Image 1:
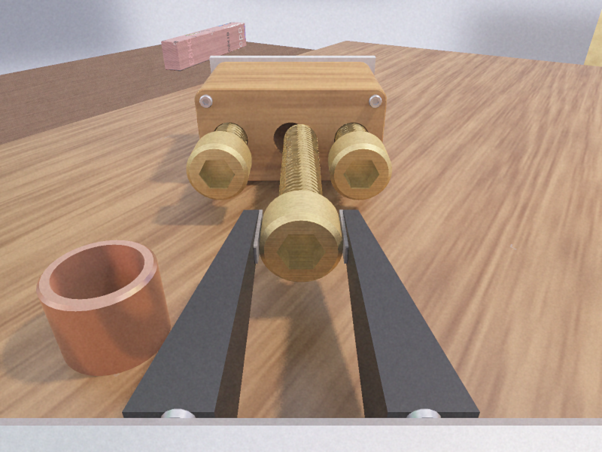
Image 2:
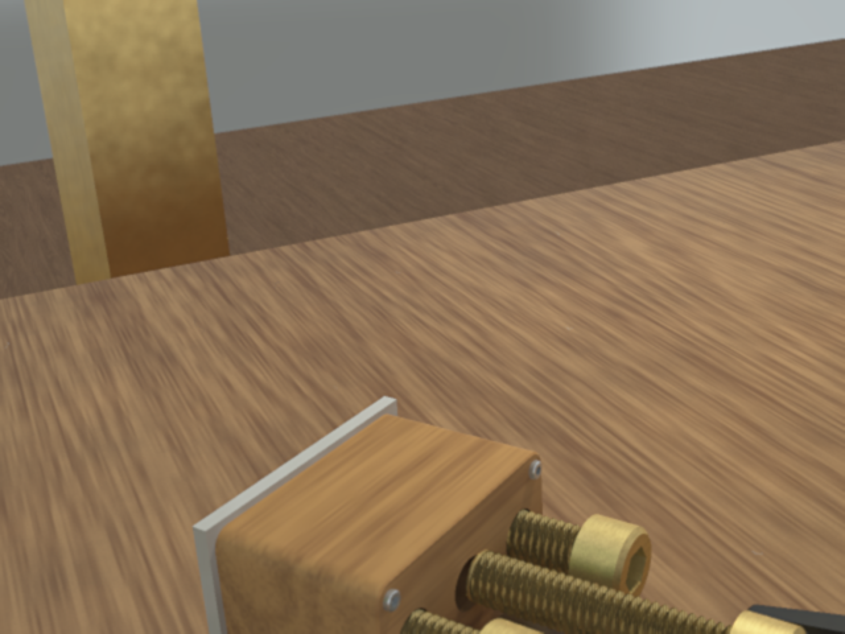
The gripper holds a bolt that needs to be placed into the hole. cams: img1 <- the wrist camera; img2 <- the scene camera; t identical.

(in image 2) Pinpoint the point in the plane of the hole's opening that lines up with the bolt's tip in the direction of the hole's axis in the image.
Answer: [478, 575]

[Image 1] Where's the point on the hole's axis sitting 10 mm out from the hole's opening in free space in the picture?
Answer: [290, 147]

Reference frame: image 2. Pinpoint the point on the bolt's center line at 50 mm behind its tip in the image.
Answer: [639, 627]

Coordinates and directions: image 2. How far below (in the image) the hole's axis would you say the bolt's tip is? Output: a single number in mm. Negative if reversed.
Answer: -2.8

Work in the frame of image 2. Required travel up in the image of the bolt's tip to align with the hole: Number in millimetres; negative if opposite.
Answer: -2.8

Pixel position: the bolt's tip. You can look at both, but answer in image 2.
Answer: [479, 575]

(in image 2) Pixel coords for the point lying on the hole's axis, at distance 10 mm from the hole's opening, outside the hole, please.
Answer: [500, 593]

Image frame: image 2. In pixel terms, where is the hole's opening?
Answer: [470, 583]

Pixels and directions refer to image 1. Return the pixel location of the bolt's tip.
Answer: [300, 139]

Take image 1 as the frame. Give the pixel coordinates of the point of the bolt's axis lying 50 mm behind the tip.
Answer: [300, 187]

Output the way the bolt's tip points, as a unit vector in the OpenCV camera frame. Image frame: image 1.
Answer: [0.00, -0.52, 0.85]

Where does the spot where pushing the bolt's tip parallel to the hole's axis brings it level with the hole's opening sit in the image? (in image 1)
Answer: [300, 139]

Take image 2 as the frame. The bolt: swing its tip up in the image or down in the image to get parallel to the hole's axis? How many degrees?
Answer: 0°

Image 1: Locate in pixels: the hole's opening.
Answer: [290, 139]

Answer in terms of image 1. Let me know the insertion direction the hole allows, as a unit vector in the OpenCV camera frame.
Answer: [0.00, -0.53, 0.85]

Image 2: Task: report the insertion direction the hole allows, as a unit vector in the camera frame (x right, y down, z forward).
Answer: [-0.83, -0.16, 0.54]

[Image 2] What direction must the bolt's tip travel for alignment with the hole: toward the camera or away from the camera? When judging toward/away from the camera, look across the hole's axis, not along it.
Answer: Toward

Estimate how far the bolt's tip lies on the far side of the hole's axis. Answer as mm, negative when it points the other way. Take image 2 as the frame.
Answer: 3.4

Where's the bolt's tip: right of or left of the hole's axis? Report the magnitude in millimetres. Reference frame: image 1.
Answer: Right, 4.4 mm

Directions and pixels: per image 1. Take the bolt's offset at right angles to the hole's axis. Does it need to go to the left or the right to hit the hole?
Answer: left
